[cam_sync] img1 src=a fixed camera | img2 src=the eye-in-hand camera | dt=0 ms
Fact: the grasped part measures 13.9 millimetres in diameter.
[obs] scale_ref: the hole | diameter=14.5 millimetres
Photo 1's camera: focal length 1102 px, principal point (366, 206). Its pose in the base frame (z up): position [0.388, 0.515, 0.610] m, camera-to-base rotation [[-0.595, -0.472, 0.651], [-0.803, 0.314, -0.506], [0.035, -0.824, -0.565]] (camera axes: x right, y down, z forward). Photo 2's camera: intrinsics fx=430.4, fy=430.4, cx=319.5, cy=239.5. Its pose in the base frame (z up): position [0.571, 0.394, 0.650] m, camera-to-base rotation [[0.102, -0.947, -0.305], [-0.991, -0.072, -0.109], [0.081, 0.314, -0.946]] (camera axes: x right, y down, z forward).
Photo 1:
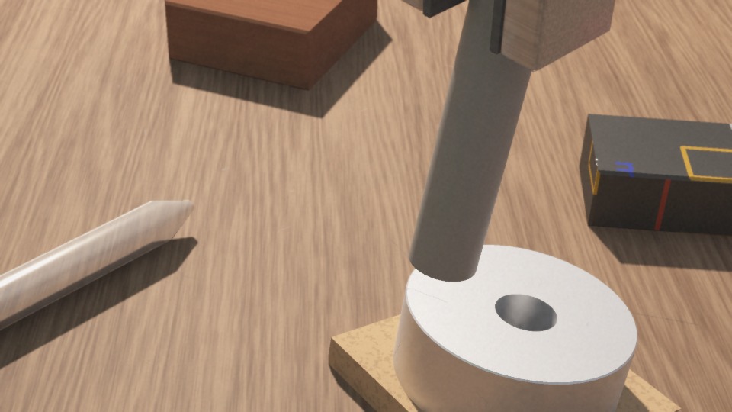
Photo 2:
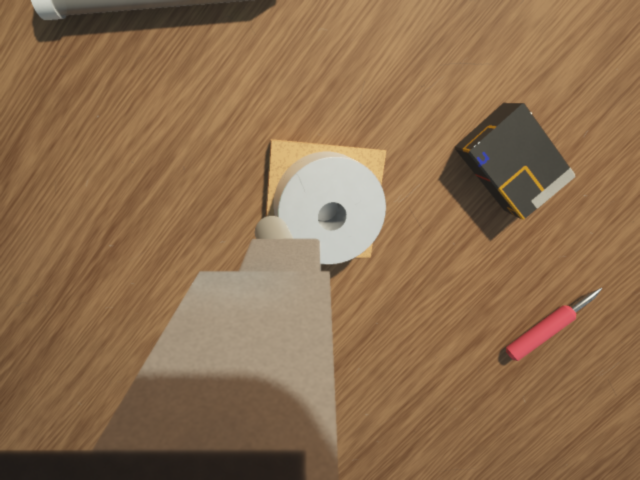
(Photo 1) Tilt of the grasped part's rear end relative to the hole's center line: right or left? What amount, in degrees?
2° right

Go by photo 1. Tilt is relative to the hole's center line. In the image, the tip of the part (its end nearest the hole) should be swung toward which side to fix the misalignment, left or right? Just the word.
right

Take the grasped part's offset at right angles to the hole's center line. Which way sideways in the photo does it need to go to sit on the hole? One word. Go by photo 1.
right

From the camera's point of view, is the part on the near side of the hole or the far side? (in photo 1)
The near side.

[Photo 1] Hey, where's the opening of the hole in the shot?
(526, 312)

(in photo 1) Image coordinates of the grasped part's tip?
(442, 261)

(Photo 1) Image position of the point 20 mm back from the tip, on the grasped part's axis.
(464, 175)

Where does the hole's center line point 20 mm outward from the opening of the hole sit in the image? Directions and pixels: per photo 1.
(545, 238)

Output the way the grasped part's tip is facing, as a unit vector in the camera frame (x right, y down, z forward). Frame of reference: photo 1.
[-0.18, 0.85, 0.50]

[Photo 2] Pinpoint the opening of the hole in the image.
(332, 216)

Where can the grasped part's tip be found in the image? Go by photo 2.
(271, 231)

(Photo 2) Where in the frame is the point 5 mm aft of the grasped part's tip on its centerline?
(273, 235)

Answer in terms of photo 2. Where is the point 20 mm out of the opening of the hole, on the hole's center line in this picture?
(343, 228)

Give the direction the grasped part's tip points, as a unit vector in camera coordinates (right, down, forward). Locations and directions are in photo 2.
[-0.23, -0.35, 0.91]

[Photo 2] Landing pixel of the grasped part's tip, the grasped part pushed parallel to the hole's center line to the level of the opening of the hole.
(265, 216)

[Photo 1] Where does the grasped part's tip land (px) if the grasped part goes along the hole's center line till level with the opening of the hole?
(422, 354)
